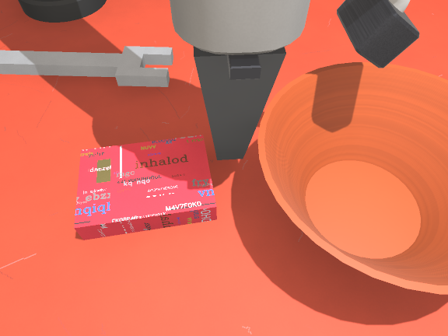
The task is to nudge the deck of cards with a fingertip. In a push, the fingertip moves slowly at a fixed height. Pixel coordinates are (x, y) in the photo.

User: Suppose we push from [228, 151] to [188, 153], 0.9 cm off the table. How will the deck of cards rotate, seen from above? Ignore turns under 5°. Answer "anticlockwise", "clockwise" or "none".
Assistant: anticlockwise
